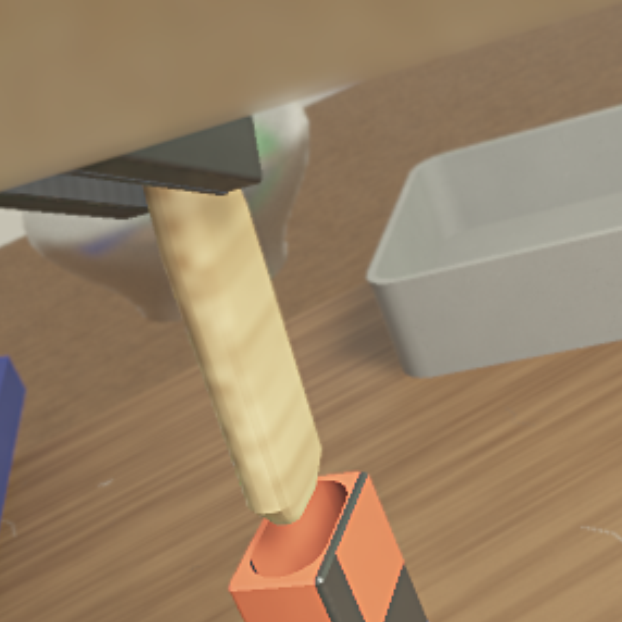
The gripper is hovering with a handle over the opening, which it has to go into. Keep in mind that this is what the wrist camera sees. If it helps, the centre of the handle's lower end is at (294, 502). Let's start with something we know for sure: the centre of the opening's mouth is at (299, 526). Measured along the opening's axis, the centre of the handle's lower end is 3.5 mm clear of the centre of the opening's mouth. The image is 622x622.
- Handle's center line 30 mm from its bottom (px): (221, 279)
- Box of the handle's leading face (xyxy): [271, 480, 315, 525]
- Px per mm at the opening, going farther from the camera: 4.5
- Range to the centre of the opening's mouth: 13.7 cm
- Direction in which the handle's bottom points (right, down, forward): [0.26, 0.88, 0.40]
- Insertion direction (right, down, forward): [0.35, 0.87, 0.35]
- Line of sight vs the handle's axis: 56 degrees
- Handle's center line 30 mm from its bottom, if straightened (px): (196, 282)
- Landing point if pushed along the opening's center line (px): (304, 525)
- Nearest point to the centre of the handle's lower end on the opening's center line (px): (289, 502)
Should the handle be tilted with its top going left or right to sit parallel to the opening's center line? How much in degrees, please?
Left, 5 degrees
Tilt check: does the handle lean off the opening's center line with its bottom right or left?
Left
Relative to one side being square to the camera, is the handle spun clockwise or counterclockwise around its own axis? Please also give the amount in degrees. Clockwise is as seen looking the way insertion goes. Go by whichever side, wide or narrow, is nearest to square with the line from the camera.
Clockwise, 31 degrees
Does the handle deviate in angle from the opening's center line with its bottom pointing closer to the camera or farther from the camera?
Farther
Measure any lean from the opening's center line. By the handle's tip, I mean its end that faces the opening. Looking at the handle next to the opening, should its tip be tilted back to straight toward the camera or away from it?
Its tip should be tilted back toward the camera.
